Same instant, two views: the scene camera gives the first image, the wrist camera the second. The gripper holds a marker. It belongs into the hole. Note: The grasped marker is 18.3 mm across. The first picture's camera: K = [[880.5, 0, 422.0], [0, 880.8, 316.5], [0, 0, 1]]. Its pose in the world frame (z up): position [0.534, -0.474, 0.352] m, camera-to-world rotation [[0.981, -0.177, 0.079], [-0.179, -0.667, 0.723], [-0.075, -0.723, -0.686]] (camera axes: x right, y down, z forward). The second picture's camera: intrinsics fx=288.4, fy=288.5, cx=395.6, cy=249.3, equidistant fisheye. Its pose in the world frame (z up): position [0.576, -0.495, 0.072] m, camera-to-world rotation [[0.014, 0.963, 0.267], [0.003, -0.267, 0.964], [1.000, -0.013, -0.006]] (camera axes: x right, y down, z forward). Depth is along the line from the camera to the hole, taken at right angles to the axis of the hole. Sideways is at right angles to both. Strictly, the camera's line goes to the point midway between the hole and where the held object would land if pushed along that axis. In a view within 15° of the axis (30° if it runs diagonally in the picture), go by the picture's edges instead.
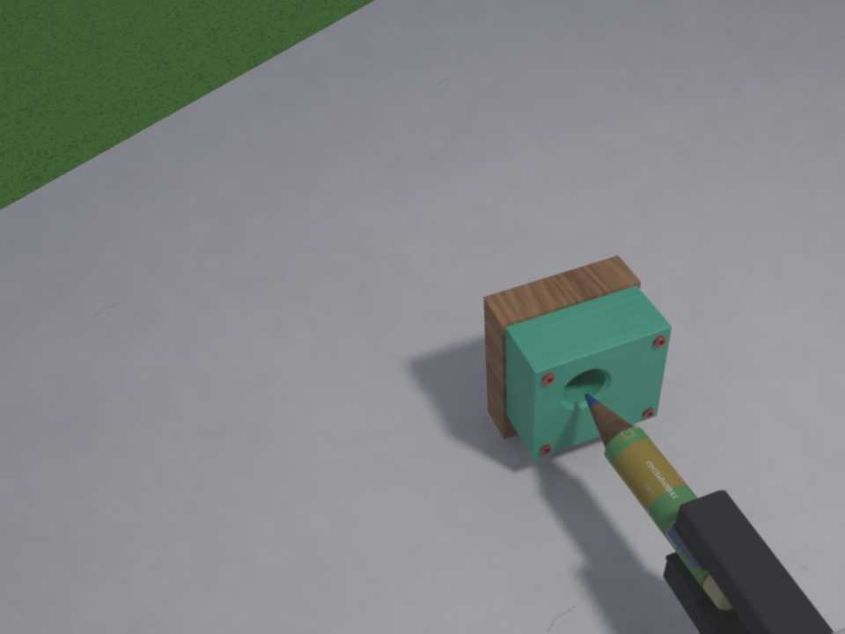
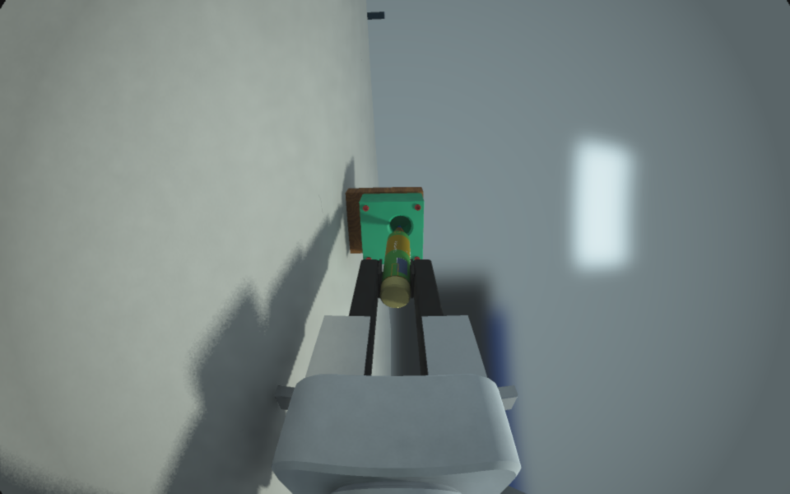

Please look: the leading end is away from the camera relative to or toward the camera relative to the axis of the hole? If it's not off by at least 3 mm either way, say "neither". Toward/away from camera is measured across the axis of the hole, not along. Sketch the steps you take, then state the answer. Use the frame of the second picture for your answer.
The second picture: leading end at (399, 226), hole at (400, 226)
The first picture: leading end at (586, 394), hole at (586, 389)
Let g be the gap along the axis, d the offset away from the second picture's camera, and s the offset to the right in the second picture
s ≈ -0.9 mm
In the second picture it looks -0.2 mm out along the axis: 0.36 g + 0.93 d = -0.2
In the first picture it looks 1.8 mm out along the axis: 0.82 g + 0.23 d - 0.52 s = 1.8
Solving: g = 1.9 mm, d = -0.9 mm
Answer: neither
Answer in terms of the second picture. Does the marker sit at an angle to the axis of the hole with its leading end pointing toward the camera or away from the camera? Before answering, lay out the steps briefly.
Leading end at (399, 226)
50 mm back along its center line: (397, 255)
If it were straight, that would be at (400, 251)
The difference has a component of 4.3 px away from the camera
At about 1.23 px/mm, that's 4.3 / 1.23 = 3.5 mm
Its back end leans asin(3.5 / 50) = 4° that way, so its leading end points toward the camera
Answer: toward
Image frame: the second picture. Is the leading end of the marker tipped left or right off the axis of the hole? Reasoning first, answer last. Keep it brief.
Leading end at (399, 226)
50 mm back along its center line: (397, 255)
If it were straight, that would be at (400, 251)
The difference has a component of 2.6 px left
At about 1.37 px/mm, that's 2.6 / 1.37 = 1.9 mm
Its back end leans asin(1.9 / 50) = 2° that way, so its leading end points right
Answer: right
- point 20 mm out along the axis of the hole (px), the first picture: (609, 423)
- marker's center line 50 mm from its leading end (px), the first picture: (657, 486)
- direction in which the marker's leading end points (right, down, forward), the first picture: [-0.41, -0.63, 0.66]
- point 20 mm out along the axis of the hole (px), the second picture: (400, 235)
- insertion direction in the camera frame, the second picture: [0.00, -0.43, 0.90]
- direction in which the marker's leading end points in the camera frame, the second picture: [0.04, -0.49, 0.87]
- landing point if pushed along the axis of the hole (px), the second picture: (399, 225)
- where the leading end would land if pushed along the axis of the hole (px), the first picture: (584, 391)
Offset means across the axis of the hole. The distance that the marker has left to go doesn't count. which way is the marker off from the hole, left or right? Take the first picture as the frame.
left
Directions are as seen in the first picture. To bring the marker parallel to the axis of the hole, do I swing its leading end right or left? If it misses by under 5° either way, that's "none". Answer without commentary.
none
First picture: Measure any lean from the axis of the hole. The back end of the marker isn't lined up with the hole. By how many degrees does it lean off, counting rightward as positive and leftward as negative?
+3°
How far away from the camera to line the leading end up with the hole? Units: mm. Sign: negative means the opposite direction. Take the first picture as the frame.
-0.5
